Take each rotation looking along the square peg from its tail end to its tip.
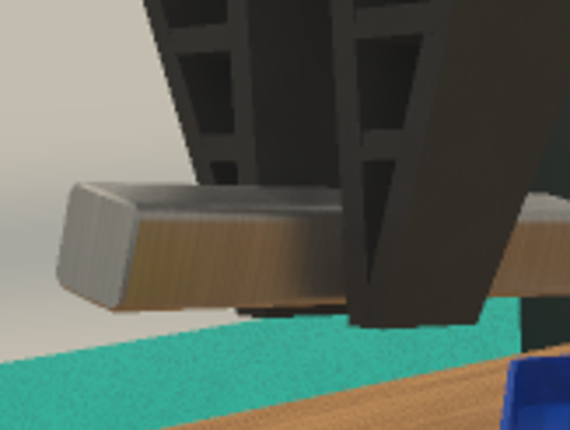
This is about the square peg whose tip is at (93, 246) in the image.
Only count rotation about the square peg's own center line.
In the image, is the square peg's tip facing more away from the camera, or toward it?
toward

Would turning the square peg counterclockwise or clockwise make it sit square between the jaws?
clockwise

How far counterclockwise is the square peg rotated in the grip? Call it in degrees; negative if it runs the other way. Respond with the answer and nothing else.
14
